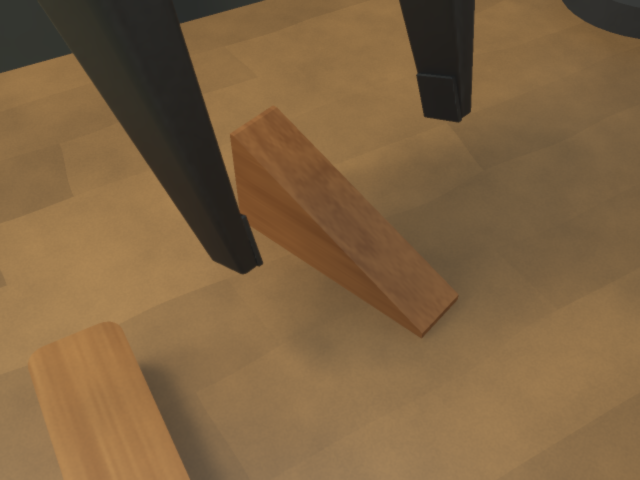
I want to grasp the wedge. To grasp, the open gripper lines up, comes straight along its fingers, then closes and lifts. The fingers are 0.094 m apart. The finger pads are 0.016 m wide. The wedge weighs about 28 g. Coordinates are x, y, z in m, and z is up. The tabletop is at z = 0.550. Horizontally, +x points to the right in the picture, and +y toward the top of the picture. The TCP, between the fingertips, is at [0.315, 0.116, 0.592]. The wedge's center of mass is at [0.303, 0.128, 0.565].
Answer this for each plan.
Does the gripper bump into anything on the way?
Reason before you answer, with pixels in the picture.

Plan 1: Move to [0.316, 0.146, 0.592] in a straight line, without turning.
Path of the gripper's tip: [353, 182] to [353, 125]
Height above the table: 0.042 m to 0.042 m
Nothing is in the way.
Answer: No.
